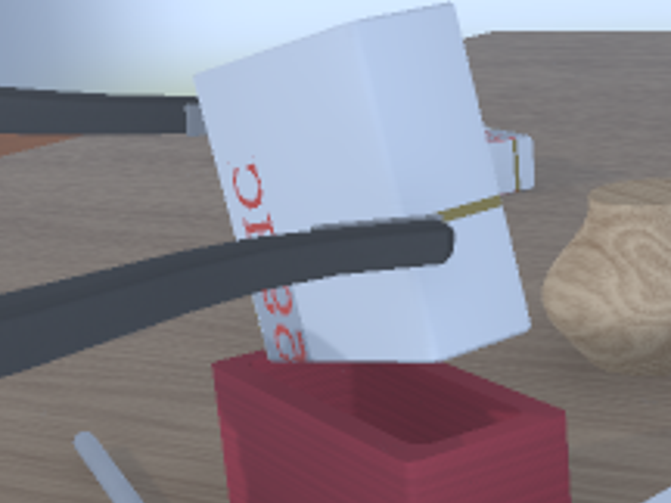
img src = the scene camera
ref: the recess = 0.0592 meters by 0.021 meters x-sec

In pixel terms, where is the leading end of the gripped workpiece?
(391, 346)

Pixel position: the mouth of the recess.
(377, 386)

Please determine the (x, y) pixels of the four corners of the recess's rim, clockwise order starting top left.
(242, 363), (345, 337), (529, 413), (417, 447)

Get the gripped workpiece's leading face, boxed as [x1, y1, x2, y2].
[268, 329, 533, 362]

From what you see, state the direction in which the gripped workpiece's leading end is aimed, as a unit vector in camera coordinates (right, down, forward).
[0.23, 0.96, 0.16]

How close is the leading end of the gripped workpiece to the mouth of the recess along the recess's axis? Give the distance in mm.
7.7 mm

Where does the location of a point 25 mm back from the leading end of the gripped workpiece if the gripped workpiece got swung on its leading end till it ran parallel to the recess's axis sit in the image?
(378, 199)

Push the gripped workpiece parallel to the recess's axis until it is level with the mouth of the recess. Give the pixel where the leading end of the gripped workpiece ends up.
(396, 389)

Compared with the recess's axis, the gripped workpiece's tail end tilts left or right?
Left

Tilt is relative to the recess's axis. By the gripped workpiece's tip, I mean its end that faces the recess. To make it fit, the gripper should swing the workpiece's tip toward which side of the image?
Left

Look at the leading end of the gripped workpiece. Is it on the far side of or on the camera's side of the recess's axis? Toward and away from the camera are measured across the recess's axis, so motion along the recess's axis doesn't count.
Camera's side

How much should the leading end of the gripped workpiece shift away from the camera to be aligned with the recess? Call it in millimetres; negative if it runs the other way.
2.6

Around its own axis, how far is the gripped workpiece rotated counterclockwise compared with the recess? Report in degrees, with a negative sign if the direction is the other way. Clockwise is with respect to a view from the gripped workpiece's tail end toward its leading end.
2

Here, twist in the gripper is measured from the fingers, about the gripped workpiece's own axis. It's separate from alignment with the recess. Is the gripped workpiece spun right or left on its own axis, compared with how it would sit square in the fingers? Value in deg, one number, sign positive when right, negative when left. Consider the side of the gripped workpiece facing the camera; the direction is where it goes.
13

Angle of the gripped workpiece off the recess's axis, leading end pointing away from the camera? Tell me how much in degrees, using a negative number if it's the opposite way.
-9

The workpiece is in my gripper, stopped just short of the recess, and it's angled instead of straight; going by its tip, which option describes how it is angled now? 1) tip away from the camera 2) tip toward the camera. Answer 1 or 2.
2

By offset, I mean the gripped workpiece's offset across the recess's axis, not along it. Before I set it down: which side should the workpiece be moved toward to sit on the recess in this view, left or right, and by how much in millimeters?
Left, 3.1 millimeters

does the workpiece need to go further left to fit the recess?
yes
